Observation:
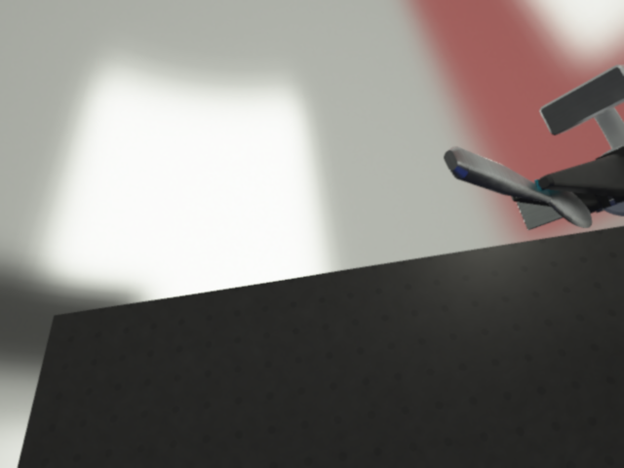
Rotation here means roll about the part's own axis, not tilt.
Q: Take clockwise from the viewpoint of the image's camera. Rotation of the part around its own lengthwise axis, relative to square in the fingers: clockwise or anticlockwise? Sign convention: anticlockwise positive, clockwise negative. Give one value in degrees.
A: +12.8
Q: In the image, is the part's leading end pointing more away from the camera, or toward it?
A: Toward
